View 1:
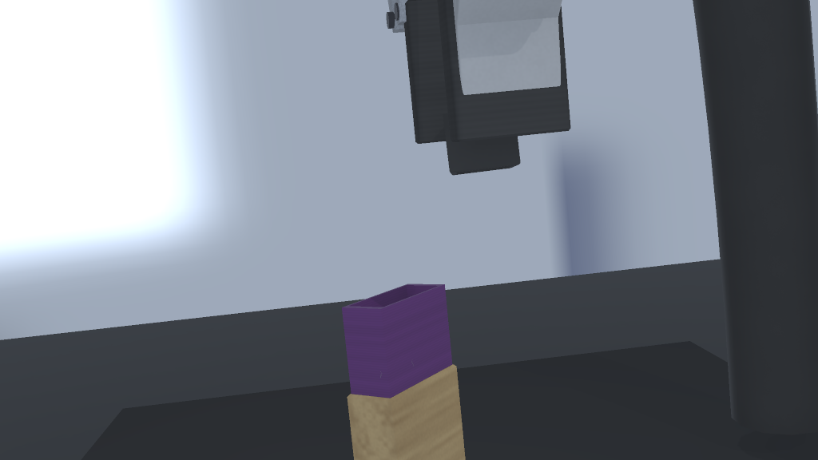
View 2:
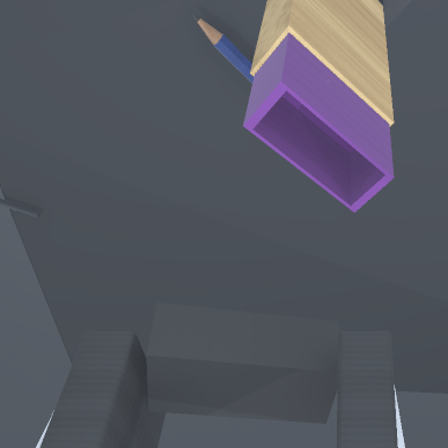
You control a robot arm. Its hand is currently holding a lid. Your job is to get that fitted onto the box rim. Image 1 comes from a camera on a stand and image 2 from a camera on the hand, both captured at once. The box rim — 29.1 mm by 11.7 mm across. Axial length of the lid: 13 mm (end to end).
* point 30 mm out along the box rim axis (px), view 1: x=383, y=177
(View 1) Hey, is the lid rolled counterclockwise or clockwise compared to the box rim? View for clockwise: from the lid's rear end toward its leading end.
counterclockwise
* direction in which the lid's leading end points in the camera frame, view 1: [0.12, 0.99, 0.04]
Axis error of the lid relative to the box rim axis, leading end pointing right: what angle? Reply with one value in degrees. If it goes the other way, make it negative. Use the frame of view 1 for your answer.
1
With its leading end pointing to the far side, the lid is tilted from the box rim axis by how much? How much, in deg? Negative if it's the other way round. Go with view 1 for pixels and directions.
-4
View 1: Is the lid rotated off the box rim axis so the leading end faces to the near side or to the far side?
near side
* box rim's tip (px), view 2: x=321, y=152
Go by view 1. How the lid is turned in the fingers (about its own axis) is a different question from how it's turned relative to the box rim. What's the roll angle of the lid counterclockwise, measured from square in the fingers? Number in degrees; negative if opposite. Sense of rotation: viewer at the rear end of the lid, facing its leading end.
-13
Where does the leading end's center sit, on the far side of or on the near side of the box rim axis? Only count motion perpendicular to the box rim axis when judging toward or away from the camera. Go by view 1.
near side
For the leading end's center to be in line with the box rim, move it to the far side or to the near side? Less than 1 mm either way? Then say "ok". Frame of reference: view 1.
far side
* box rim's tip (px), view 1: x=395, y=295
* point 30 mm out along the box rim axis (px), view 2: x=315, y=250
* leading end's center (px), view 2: x=246, y=339
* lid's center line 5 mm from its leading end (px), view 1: x=480, y=149
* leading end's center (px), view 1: x=483, y=170
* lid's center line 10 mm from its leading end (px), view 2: x=244, y=379
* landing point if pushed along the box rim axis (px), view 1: x=494, y=293
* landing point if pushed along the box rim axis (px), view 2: x=261, y=241
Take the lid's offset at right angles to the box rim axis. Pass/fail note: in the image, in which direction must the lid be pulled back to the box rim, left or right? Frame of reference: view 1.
Left
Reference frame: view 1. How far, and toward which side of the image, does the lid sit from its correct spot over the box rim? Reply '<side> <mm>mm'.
right 24.3mm
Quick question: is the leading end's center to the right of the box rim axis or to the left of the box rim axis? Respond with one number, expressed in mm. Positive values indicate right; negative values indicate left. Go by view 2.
-10.4
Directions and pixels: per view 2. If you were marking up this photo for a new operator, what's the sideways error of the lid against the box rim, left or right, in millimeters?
Left, 10.4 mm
